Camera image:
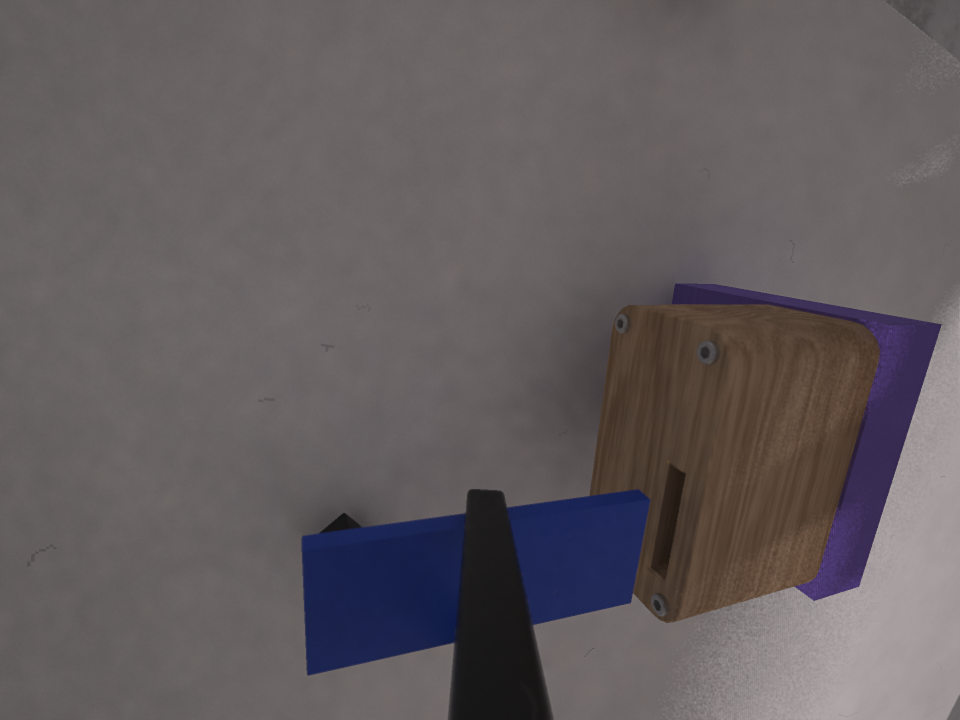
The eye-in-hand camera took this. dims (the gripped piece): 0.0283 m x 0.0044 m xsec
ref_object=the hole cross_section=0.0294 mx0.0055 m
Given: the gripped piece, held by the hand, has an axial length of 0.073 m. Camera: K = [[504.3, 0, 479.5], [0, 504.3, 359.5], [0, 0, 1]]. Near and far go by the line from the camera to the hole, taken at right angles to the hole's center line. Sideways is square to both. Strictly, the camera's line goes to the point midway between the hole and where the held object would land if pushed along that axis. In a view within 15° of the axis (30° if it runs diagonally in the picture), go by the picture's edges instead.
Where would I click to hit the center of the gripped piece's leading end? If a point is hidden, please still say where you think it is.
(635, 547)

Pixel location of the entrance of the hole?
(665, 523)

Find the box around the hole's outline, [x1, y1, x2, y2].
[648, 463, 683, 581]

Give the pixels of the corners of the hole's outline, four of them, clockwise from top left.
(667, 463), (683, 474), (663, 581), (648, 567)

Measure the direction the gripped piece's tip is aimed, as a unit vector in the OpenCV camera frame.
[0.94, -0.03, 0.33]

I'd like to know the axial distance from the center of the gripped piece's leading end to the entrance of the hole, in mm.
10.2 mm

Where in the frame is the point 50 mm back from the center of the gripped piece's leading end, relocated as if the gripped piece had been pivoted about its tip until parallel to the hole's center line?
(429, 591)

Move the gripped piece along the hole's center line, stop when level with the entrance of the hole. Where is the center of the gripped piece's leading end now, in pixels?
(669, 539)

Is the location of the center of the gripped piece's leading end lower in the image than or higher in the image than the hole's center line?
lower

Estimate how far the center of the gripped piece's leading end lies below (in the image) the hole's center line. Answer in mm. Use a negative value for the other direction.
3.8

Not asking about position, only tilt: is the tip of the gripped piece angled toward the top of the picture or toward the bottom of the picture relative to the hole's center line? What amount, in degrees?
down, 2 deg

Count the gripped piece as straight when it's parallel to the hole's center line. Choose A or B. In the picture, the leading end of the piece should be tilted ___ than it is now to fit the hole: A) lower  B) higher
B

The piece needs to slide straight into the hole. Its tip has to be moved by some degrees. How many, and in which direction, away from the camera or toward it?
2 degrees, away from the camera.
